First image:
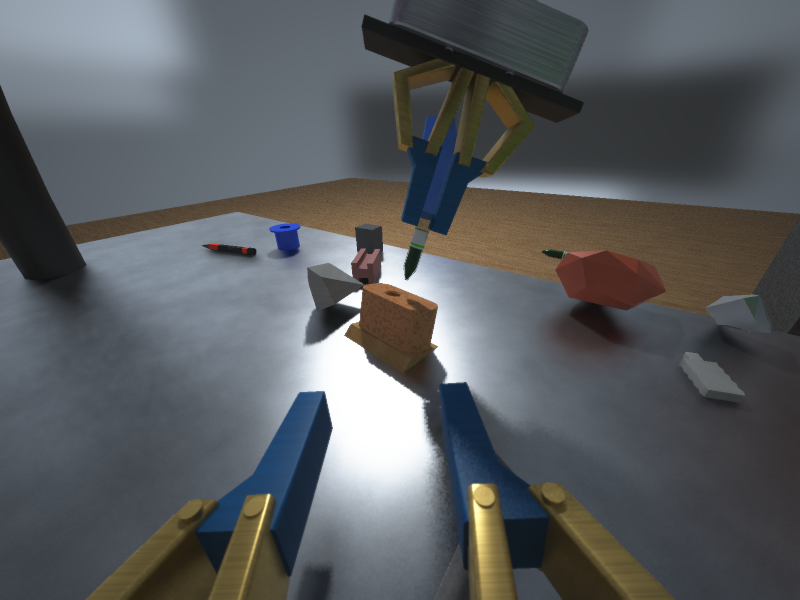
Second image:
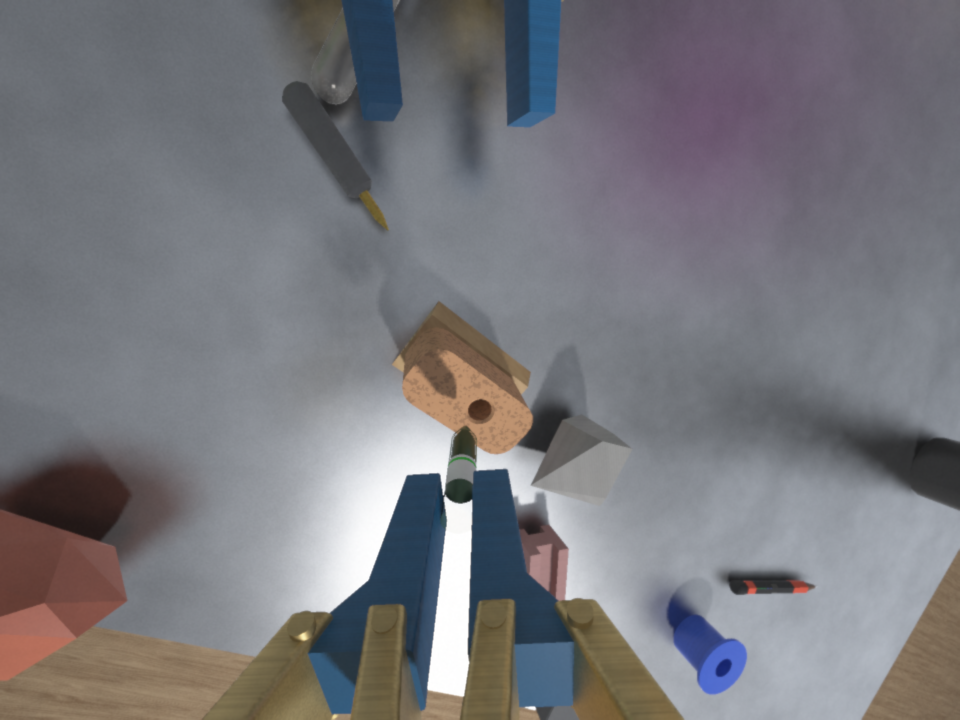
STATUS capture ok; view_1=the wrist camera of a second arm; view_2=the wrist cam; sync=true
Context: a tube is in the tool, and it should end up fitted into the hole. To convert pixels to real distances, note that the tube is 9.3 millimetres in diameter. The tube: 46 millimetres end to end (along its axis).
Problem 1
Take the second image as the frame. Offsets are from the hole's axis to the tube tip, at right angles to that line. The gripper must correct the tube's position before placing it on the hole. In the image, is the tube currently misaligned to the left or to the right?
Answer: To the left
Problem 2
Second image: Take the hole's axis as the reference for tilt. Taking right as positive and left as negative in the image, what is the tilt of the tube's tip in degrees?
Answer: 9°
